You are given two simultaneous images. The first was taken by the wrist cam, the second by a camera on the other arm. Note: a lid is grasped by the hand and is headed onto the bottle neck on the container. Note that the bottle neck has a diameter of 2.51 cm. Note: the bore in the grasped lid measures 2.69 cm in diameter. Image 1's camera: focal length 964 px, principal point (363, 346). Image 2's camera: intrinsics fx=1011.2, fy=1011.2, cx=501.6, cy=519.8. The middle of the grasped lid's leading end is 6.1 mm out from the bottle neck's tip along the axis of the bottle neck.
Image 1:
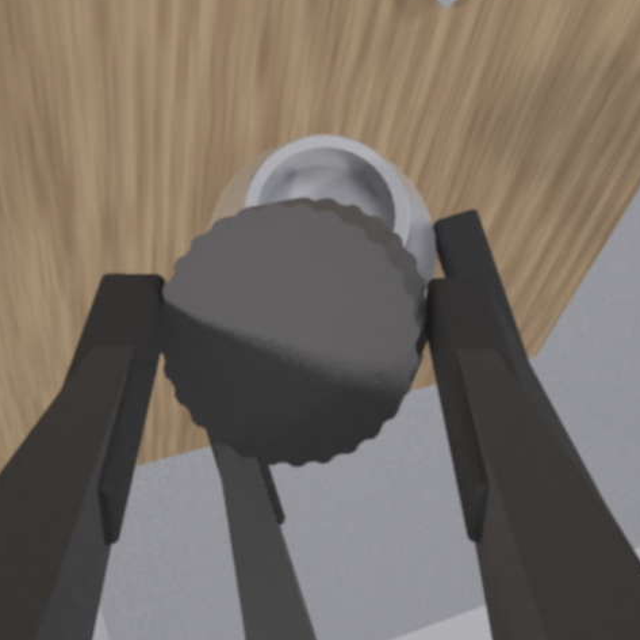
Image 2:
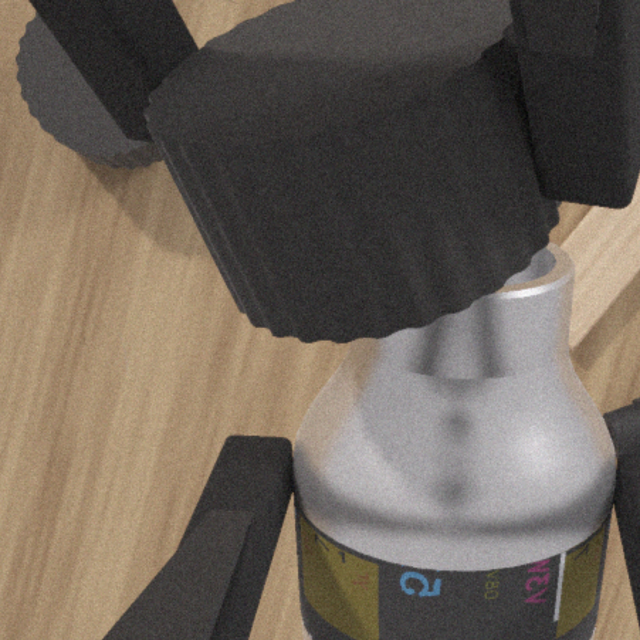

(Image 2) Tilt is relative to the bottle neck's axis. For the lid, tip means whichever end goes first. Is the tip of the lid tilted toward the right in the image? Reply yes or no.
yes
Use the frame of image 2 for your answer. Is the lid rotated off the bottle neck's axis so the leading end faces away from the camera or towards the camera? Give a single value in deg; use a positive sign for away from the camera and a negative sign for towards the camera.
13
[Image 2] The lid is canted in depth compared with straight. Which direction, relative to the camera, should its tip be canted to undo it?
Toward the camera
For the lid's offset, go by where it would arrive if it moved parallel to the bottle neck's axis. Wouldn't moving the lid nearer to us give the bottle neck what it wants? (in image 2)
No
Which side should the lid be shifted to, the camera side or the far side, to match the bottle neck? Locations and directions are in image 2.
The far side, 14.3 mm.
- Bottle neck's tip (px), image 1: (326, 214)
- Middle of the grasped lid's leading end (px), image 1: (314, 315)
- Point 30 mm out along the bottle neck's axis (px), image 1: (334, 150)
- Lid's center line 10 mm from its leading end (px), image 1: (299, 327)
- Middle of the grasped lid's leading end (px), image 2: (394, 237)
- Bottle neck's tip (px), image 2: (464, 255)
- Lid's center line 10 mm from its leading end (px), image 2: (360, 139)
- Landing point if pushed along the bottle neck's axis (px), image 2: (394, 298)
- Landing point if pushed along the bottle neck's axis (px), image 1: (313, 321)
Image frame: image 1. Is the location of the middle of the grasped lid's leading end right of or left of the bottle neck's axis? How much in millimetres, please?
1.8 mm left
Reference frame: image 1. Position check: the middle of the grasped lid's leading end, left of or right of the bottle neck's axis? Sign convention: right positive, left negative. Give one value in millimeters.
-1.8
